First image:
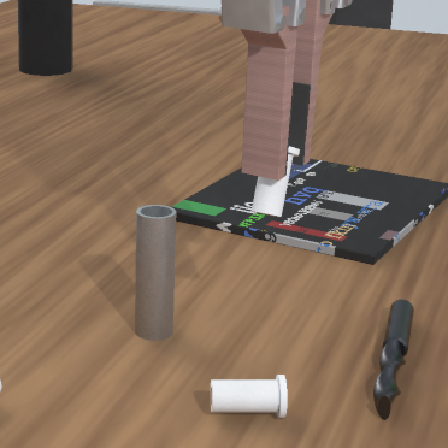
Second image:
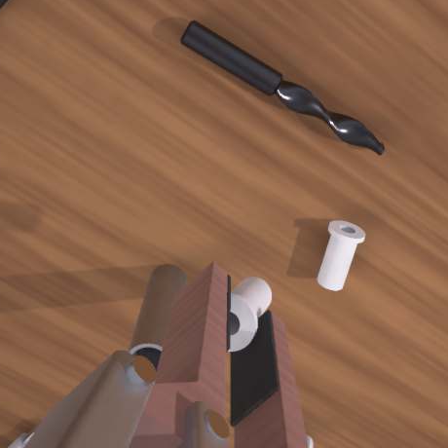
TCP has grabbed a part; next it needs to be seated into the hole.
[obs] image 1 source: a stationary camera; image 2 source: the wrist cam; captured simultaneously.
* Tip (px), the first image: (266, 214)
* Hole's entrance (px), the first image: (156, 211)
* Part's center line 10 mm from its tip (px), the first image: (271, 185)
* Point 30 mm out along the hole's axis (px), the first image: (157, 132)
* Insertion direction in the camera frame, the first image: [-0.01, 0.94, 0.33]
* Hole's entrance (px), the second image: (149, 362)
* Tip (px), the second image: (254, 294)
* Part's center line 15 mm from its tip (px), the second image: (238, 311)
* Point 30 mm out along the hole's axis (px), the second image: (131, 439)
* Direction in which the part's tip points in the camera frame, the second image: [0.25, -0.07, 0.97]
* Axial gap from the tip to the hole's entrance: 0.8 cm
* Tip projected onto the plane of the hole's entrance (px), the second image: (253, 278)
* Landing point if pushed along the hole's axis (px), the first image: (265, 236)
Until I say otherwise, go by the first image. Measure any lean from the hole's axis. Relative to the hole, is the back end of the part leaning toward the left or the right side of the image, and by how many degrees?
Toward the right side, 9.0 degrees
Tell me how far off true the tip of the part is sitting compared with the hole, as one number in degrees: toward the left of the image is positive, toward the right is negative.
9.0°
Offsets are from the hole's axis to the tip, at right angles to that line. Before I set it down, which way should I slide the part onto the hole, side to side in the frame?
Left
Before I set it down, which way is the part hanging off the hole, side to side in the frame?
Right
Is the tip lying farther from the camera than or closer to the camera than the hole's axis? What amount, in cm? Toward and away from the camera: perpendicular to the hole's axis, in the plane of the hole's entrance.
2.2 cm closer
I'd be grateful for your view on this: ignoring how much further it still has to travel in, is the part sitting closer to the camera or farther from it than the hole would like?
closer
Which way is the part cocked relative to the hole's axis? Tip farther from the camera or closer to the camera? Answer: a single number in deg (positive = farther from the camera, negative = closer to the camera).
-21.1
